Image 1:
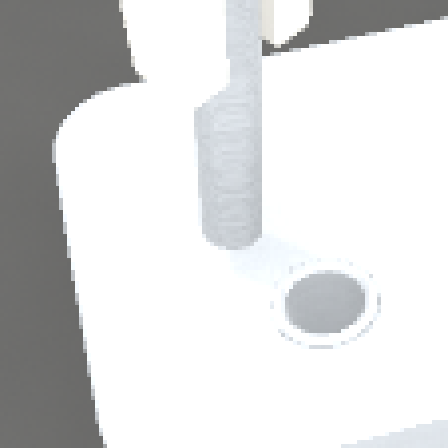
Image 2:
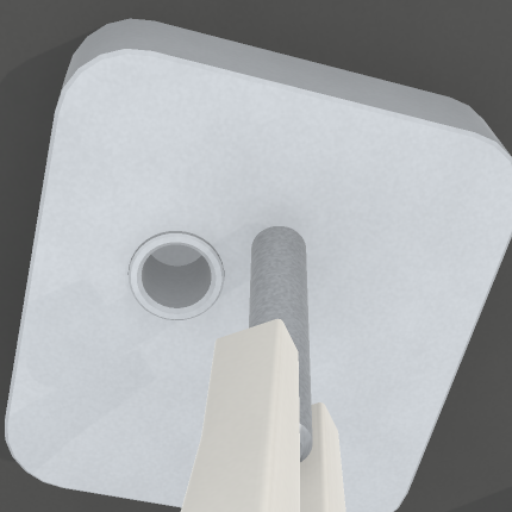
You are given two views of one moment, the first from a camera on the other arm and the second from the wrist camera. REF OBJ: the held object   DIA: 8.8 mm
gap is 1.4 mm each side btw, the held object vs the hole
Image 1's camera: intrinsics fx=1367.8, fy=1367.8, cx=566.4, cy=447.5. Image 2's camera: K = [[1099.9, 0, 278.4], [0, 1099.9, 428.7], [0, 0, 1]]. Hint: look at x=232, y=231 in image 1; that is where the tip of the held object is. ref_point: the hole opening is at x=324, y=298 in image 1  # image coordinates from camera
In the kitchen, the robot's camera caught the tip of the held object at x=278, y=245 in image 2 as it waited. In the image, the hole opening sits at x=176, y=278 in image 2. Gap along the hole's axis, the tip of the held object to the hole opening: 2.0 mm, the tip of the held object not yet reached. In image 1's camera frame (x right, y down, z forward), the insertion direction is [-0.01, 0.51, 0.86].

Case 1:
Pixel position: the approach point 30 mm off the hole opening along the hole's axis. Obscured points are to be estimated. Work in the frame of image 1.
x=291, y=156
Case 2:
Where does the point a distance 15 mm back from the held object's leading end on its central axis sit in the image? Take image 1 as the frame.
x=229, y=161
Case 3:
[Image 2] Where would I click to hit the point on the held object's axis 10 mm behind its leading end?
x=278, y=280
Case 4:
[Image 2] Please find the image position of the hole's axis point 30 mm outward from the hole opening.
x=176, y=369
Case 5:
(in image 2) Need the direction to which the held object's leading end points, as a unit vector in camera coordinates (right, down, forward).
[0.00, -0.67, 0.75]
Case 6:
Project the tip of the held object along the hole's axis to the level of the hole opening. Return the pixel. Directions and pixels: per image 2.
x=277, y=240
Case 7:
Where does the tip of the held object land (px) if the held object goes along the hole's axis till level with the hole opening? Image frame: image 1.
x=234, y=240
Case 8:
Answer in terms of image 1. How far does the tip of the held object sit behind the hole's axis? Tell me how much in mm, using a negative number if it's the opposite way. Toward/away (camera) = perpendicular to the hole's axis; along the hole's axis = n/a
+14.6
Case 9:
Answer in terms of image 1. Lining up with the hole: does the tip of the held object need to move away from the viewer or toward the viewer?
toward
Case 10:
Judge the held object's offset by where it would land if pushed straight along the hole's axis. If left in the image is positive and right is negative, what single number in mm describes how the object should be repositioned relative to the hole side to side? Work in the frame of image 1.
-10.3 mm
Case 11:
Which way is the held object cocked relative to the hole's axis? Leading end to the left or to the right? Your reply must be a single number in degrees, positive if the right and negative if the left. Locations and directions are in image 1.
-9.5
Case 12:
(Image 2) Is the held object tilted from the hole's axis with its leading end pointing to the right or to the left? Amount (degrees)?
right, 5.0 degrees
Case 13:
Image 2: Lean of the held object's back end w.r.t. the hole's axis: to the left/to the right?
left
